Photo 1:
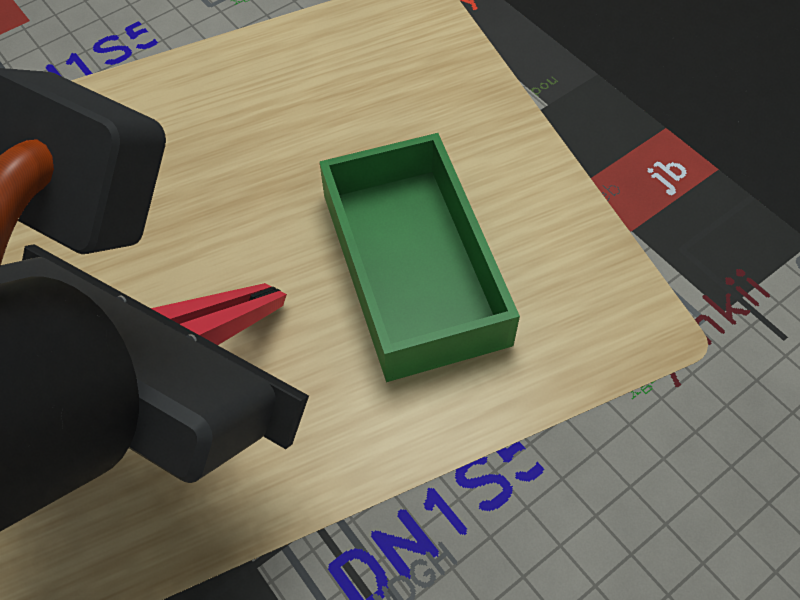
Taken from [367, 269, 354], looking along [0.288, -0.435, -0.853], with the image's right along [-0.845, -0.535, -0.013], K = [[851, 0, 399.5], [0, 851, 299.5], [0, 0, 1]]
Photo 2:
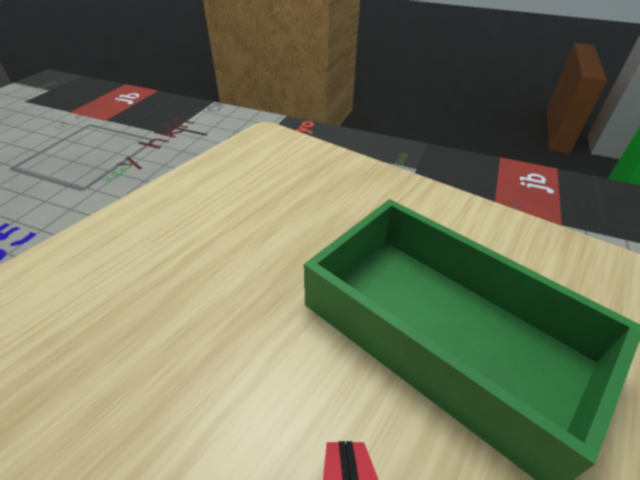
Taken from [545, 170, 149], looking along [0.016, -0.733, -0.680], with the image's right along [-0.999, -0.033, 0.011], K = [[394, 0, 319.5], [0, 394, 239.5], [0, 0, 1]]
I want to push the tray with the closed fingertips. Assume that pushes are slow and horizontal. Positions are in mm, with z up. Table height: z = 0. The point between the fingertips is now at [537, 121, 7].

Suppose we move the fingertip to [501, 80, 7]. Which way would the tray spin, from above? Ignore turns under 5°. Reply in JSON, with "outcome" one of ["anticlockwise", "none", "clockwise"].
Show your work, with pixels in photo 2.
The push goes from [345, 449] to [430, 346].
In photo 2, it goes mostly up.
The center of mass is at [451, 320]. Projected to the push's height, it's at [449, 324].
The push's line passes through the center of mass.
Pushing up, through the center of mass, slides it with almost no turn.
Answer: {"outcome": "none"}

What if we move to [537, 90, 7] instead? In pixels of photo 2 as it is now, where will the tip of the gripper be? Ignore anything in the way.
[343, 365]

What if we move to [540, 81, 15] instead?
[337, 335]
